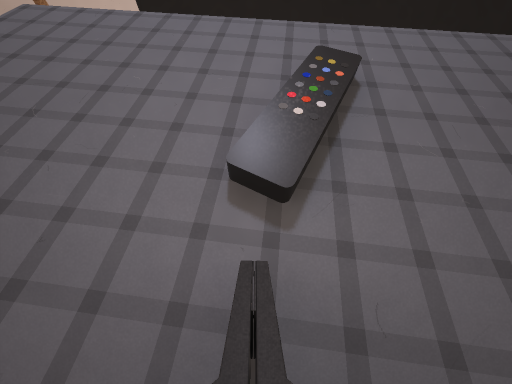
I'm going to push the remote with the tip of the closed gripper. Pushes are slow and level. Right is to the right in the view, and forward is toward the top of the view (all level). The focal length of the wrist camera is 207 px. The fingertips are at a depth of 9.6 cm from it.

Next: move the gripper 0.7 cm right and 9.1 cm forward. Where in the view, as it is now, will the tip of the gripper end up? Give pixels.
(264, 140)

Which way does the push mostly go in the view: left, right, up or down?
up

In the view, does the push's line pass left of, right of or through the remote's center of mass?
Left of it

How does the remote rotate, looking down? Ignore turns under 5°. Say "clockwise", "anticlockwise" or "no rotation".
clockwise

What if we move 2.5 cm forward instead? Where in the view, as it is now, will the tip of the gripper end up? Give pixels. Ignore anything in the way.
(254, 230)
